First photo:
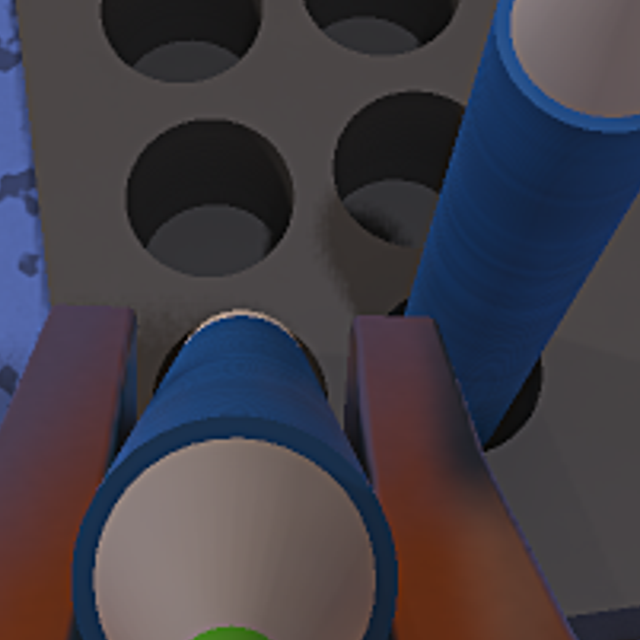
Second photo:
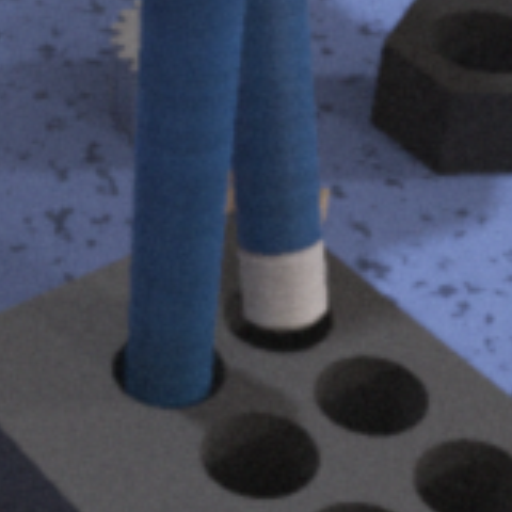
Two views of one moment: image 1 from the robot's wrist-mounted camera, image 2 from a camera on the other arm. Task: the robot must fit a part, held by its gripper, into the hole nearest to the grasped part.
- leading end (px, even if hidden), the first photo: (241, 375)
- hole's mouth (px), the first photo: (240, 400)
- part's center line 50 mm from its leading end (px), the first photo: (239, 453)
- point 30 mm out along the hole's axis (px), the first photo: (238, 285)
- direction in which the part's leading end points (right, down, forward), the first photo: [0.00, 0.02, 1.00]
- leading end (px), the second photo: (285, 316)
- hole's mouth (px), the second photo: (278, 315)
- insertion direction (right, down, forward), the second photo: [-0.04, 0.69, 0.72]
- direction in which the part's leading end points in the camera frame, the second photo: [0.11, 0.86, 0.50]
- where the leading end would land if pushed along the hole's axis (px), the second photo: (284, 324)
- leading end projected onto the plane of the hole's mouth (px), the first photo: (242, 379)
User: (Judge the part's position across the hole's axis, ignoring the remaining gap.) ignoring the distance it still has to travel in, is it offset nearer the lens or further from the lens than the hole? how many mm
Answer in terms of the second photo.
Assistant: nearer the lens, 1.4 mm
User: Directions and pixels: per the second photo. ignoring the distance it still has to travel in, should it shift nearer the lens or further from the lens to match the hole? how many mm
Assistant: further from the lens, 1.4 mm
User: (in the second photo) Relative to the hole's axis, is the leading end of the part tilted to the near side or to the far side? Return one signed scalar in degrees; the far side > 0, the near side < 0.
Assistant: -15
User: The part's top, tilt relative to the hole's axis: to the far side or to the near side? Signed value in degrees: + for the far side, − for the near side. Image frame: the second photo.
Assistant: 15
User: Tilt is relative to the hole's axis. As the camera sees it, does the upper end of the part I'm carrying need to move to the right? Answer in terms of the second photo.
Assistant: Yes
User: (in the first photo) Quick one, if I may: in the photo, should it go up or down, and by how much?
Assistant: Down, 1.7 mm
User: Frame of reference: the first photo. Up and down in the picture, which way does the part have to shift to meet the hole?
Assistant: Down
